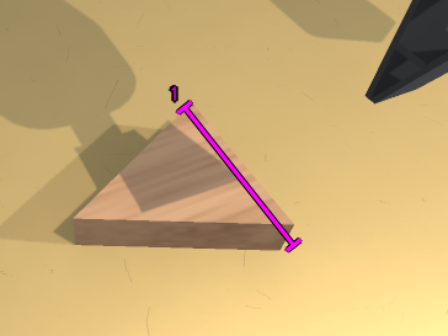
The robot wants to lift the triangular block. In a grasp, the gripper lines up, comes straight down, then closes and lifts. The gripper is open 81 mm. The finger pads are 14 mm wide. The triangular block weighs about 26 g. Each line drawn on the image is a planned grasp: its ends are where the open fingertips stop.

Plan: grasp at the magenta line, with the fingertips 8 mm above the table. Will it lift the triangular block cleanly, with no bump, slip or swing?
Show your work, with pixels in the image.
Open fingertips: (184, 107) and (293, 245)
Way in: clear.
The fingers overlap it by 10 mm from their tips.
Width at the pads: 69 mm
Once gripped, the pads press on it head-on.
Weight: about 26 g
Center of mass: (183, 190), 22 mm horizontally from the middle of where it's gripped
The pads can hold that.
Answer: Yes.
